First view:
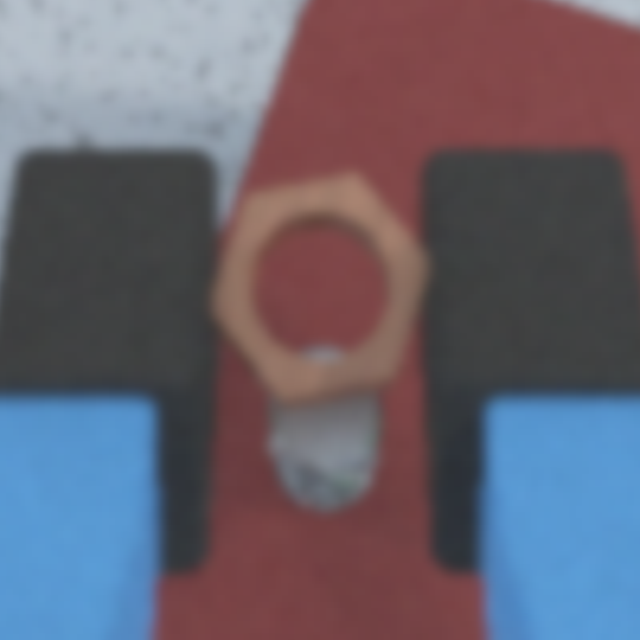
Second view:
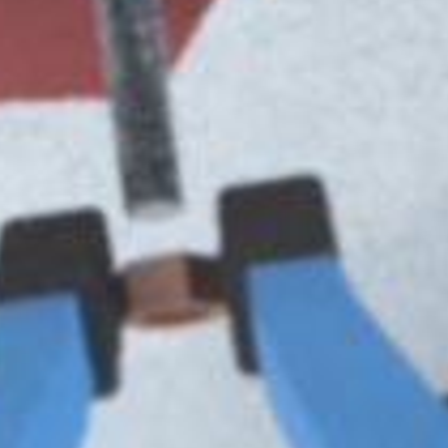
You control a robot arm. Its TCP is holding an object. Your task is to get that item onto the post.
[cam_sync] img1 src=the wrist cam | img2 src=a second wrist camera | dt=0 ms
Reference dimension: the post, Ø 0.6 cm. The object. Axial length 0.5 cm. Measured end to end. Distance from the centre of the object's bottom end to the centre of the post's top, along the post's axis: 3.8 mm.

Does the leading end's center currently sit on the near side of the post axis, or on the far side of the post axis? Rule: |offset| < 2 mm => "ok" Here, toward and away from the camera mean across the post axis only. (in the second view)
Far side
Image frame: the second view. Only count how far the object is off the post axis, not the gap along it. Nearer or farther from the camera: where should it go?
nearer
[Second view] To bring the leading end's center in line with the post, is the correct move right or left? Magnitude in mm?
1 mm left
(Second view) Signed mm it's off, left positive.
-1 mm
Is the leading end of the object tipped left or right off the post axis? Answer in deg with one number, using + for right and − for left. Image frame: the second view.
0
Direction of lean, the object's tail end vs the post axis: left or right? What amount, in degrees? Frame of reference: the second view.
0°
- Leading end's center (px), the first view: (320, 300)
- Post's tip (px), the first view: (325, 408)
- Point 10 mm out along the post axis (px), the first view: (326, 383)
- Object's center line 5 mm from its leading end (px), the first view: (320, 284)
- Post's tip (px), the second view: (154, 213)
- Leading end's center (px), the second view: (168, 265)
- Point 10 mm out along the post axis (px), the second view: (168, 318)
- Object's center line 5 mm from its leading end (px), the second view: (175, 316)
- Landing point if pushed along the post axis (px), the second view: (163, 226)
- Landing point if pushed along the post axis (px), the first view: (320, 312)
